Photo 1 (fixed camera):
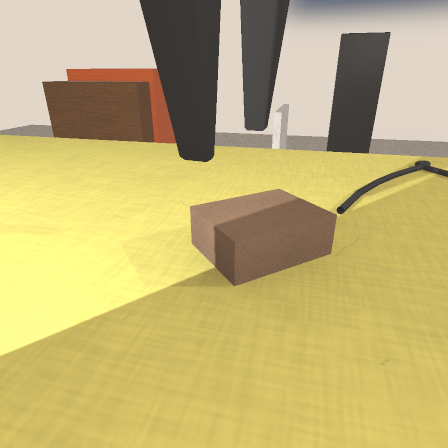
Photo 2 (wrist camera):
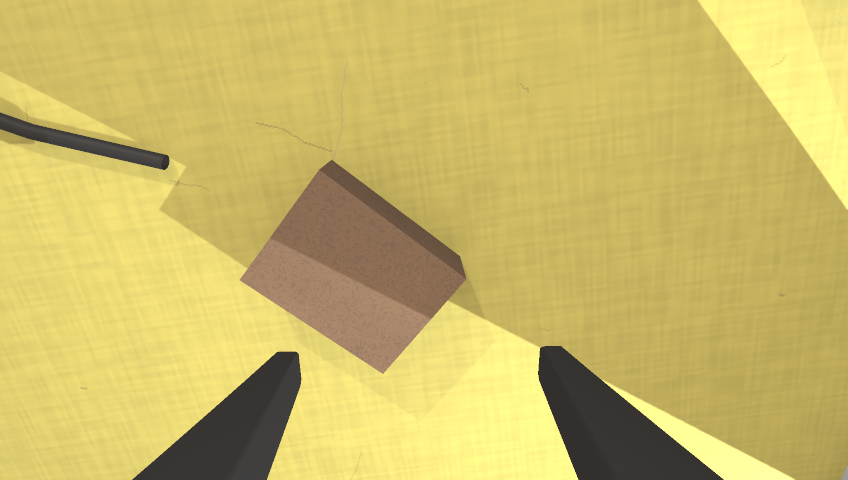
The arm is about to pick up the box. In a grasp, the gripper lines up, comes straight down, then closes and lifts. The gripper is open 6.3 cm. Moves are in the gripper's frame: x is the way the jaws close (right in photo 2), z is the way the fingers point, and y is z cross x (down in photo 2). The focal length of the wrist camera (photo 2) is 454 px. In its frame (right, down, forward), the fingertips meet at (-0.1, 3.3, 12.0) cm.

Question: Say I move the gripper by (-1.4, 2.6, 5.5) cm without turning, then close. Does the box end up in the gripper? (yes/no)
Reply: no
